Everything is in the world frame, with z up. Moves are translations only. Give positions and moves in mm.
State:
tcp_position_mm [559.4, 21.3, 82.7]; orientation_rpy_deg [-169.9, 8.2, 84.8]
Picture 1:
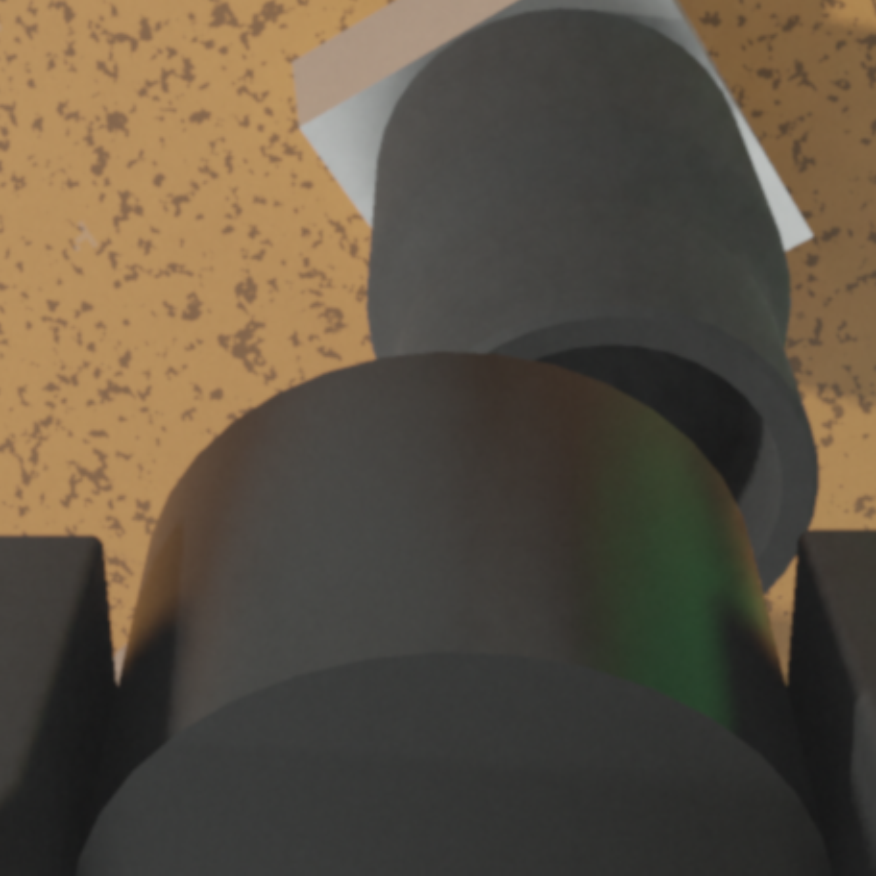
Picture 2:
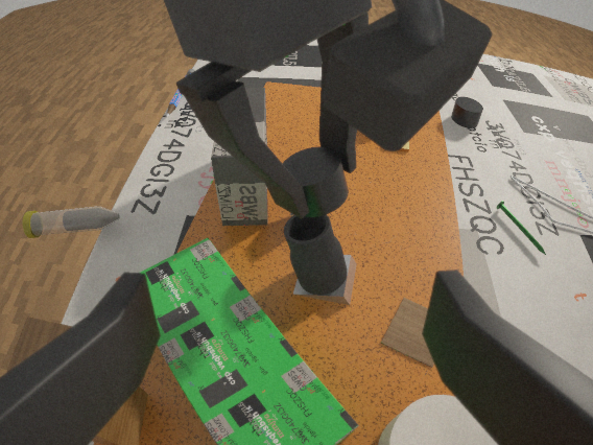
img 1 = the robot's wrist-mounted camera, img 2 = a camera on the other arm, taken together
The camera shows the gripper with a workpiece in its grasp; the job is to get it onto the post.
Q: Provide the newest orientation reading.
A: [-169.9, 8.2, 84.8]
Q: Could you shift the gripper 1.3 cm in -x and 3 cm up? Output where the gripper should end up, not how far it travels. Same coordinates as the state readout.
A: [546.4, 21.3, 112.7]
